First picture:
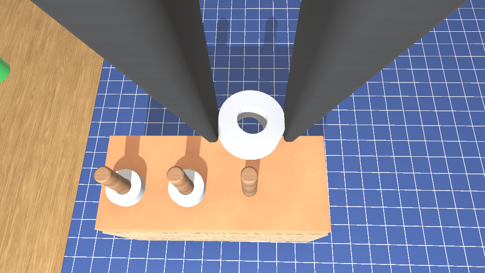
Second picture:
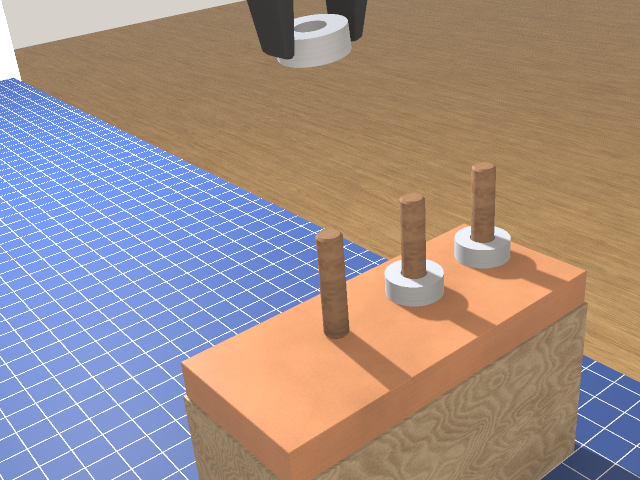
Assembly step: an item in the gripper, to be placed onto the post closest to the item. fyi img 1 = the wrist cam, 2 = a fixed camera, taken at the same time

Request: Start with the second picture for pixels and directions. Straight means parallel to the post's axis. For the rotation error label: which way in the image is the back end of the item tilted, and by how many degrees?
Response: Left, 4°
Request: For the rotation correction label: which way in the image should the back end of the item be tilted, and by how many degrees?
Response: Right, 4°
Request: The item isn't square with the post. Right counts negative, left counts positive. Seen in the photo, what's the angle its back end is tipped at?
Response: 4°
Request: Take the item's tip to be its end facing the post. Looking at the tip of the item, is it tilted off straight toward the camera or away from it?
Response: Away
